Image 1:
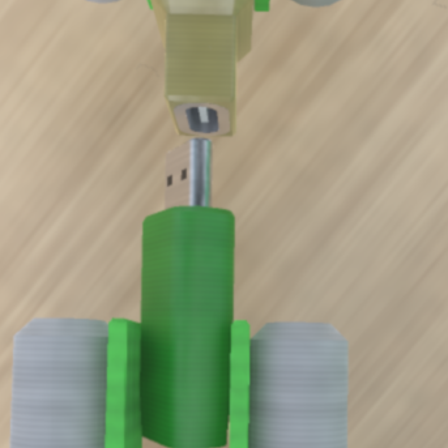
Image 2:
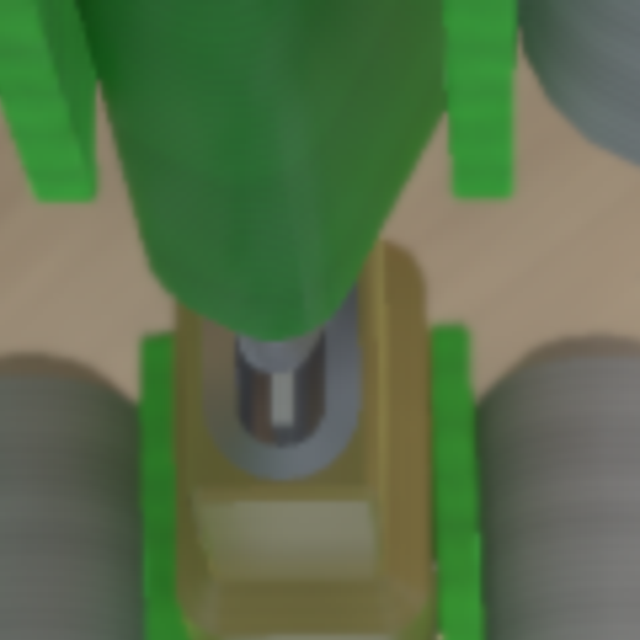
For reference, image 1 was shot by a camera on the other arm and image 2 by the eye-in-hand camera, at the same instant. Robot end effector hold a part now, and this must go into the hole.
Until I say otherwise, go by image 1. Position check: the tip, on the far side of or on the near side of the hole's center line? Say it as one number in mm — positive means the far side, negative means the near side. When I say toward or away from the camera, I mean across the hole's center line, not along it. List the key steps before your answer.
Image 1: tip at x=188, y=146, hole at x=203, y=120
Image 2: tip at x=317, y=266, hole at x=280, y=321
Let g be the gap along the axis, d the offset away from image 1's camera, and s the offset to the right in image 1
s ≈ -1.4 mm
In image 1 it looks 2.7 mm out along the axis: 0.96 g + 0.29 d = 2.7
In image 2 it looks 1.5 mm out along the axis: 0.42 g + 0.88 d + 0.21 s = 1.5
Solving: g = 2.6 mm, d = 0.8 mm
So: 0.8
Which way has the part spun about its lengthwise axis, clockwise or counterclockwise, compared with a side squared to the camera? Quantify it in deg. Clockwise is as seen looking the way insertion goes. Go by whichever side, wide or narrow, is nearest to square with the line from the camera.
24° clockwise
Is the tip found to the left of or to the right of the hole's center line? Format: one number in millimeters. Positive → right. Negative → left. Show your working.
Tip at x=188, y=146, hole at x=203, y=120
Gap along the axis ≈ 2.6 mm
Pushed straight in, it lands at x=189, y=121
Its miss has a component of 13.8 px left
Scale that way ≈ 9.83 px/mm
Offset = 13.8 / 9.83 = 1.4 mm
So: -1.4
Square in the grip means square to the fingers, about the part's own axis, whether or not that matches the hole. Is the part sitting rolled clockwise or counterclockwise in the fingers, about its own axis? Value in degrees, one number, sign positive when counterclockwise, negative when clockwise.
-28
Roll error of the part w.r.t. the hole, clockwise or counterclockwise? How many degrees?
28° clockwise
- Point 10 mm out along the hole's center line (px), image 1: x=201, y=218
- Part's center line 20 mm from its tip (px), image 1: x=185, y=341
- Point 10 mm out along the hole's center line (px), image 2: x=254, y=175
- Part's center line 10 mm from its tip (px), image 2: x=295, y=109
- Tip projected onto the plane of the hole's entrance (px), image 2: x=322, y=301
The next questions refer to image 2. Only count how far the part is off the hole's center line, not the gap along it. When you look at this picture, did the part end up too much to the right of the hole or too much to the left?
right
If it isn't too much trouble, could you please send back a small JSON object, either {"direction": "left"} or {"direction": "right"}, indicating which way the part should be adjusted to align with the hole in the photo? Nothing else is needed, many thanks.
{"direction": "left"}
